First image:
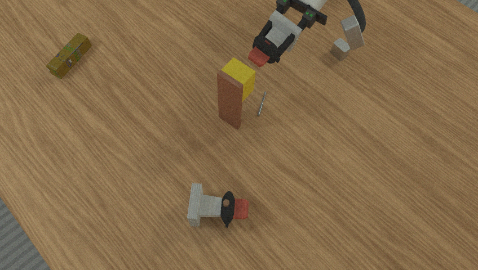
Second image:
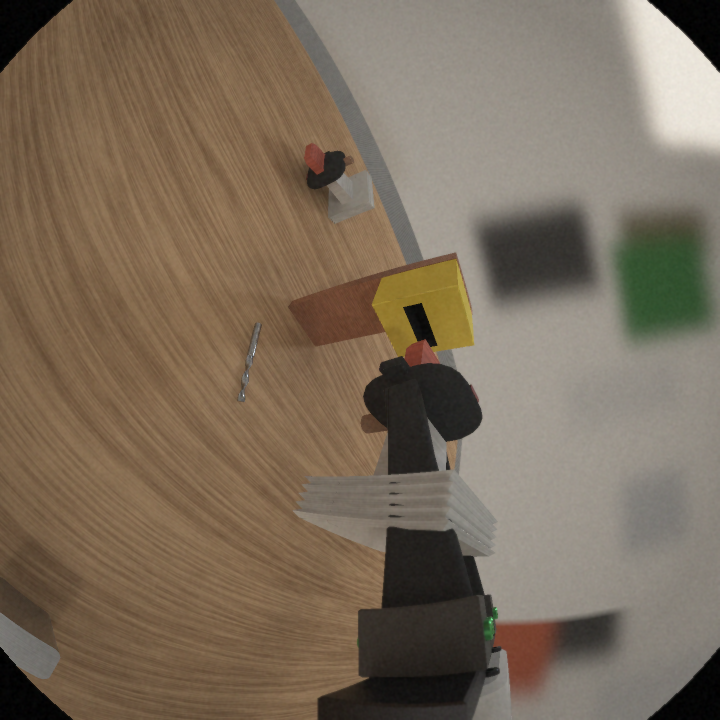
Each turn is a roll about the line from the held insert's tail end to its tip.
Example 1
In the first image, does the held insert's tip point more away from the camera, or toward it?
toward

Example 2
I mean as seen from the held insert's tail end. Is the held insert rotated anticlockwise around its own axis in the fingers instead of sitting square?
yes
